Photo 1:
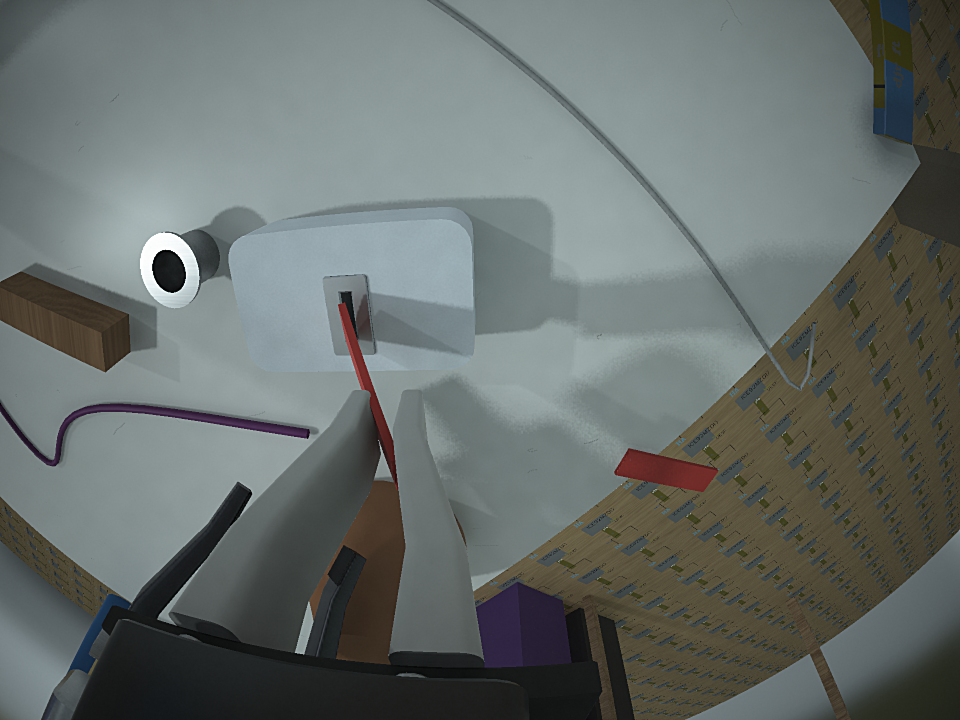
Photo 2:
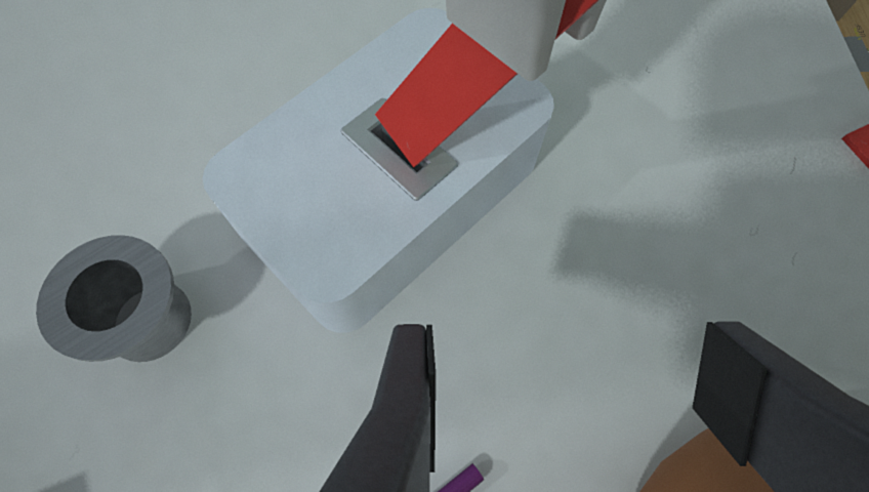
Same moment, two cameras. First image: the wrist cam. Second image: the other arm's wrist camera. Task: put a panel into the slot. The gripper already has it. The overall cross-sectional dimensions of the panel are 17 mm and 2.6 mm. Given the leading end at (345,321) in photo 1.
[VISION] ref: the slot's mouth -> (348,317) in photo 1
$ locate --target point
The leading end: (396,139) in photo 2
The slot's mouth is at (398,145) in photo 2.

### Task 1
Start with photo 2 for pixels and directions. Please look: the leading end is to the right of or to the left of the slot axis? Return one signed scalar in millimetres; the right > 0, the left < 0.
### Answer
-0.3

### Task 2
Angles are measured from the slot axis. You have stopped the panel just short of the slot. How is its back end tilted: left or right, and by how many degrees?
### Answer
Right, 32.2°
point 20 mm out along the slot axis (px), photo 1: (332,341)
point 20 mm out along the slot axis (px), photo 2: (394,98)
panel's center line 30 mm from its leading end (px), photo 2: (462,71)
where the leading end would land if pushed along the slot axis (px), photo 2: (397,146)
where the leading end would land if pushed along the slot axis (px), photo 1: (347,317)
